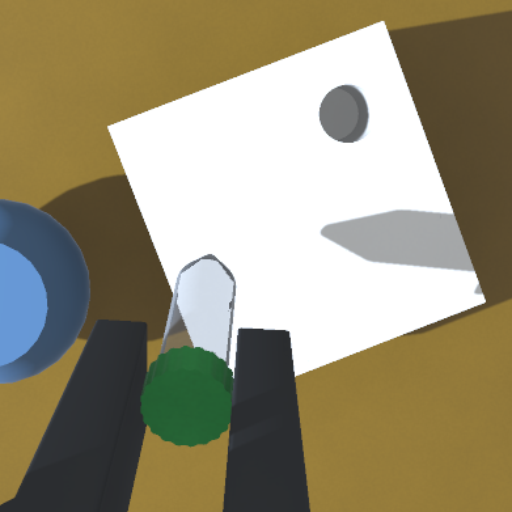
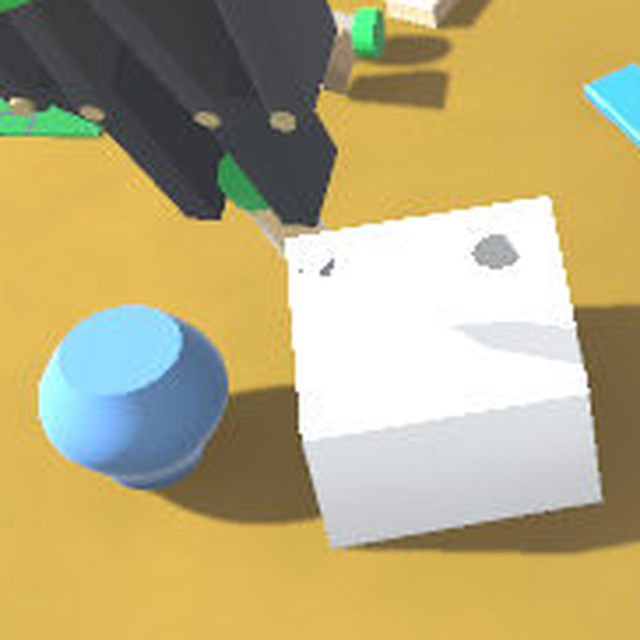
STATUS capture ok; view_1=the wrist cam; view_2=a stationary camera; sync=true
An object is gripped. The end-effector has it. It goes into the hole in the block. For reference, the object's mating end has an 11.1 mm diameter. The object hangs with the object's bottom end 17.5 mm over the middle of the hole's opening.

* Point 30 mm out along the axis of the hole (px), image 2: (483, 155)
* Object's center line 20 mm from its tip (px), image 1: (201, 314)
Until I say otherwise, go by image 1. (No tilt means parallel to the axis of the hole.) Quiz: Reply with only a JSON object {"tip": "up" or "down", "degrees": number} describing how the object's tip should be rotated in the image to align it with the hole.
{"tip": "down", "degrees": 19}
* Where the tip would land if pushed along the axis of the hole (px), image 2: (339, 325)
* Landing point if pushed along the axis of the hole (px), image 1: (207, 247)
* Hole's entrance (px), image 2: (498, 250)
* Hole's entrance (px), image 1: (347, 113)
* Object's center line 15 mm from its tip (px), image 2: (303, 239)
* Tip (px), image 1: (210, 260)
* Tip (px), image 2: (327, 271)
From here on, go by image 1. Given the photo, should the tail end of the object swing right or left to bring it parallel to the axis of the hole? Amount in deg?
6° right
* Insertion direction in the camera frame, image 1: [-0.04, -0.07, 1.00]
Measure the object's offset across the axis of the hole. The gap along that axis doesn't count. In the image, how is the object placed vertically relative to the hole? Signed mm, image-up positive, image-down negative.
-28 mm
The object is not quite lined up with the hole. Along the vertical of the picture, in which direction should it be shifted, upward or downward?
Upward
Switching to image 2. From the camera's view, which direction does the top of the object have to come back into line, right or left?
Right
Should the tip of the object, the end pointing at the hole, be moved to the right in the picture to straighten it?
No
